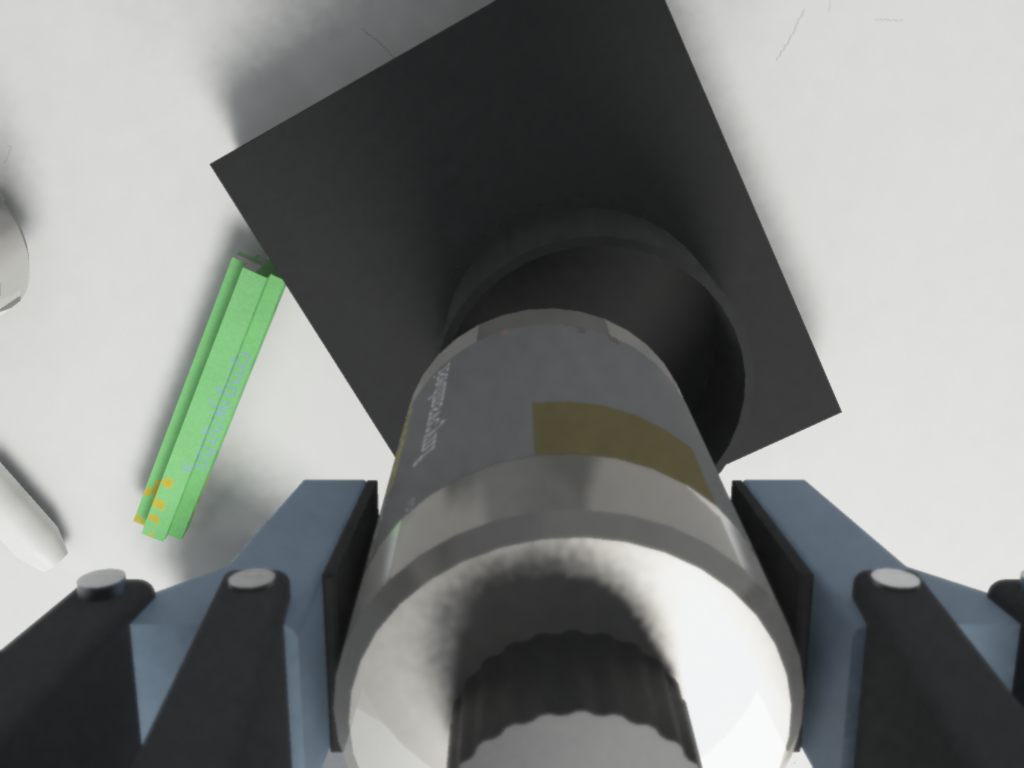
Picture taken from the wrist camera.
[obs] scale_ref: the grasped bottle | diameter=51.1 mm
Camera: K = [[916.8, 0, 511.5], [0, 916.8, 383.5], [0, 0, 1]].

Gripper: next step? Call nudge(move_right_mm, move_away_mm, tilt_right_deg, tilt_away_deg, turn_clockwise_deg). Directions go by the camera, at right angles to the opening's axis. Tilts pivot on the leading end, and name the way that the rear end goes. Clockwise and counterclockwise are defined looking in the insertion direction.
nudge(10.2, -2.3, 0, 0, 0)
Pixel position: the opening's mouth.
[594, 394]
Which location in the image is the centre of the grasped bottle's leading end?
[545, 440]
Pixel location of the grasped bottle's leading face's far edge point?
[564, 550]
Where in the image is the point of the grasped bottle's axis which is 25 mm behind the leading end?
[551, 507]
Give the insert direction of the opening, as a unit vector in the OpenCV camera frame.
[0.00, -0.36, 0.93]
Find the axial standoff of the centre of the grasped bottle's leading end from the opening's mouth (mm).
12.9
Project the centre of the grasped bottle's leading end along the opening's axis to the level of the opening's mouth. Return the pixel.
[543, 412]
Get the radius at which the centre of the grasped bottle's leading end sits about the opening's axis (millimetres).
10.4
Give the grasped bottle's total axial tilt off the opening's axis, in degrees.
0
